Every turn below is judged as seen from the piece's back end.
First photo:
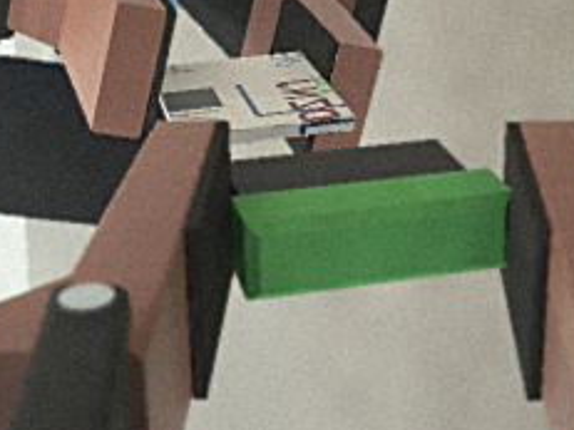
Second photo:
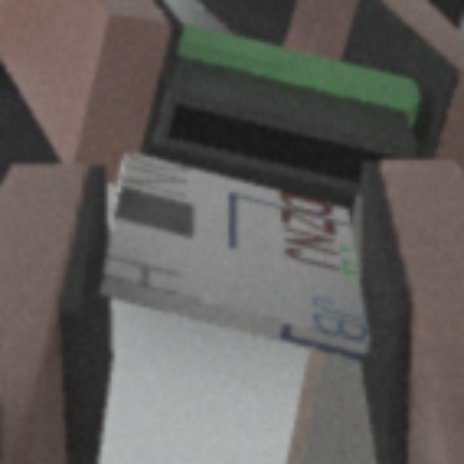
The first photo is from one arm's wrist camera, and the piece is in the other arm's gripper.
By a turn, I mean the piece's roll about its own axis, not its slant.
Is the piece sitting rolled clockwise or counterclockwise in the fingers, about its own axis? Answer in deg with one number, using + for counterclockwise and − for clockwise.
-16
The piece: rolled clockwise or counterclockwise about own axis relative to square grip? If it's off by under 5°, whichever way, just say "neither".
Clockwise
